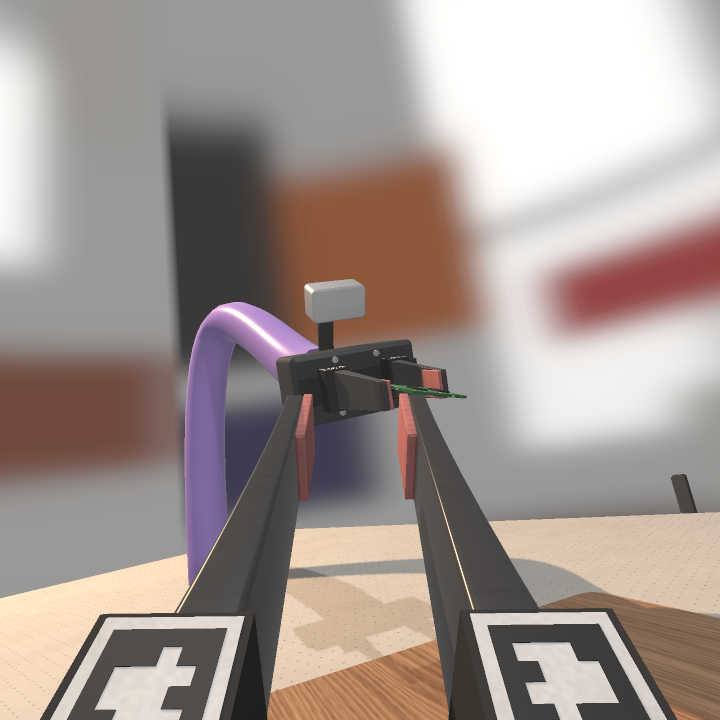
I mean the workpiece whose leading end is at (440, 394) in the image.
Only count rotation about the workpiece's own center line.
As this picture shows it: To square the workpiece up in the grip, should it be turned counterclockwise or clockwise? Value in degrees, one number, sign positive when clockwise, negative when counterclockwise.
-15
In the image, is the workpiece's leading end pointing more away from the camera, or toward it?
toward
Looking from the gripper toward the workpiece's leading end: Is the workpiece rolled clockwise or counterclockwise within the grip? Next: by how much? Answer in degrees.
counterclockwise, 15 deg
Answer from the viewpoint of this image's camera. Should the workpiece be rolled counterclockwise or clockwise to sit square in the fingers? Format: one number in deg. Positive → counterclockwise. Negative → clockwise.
15
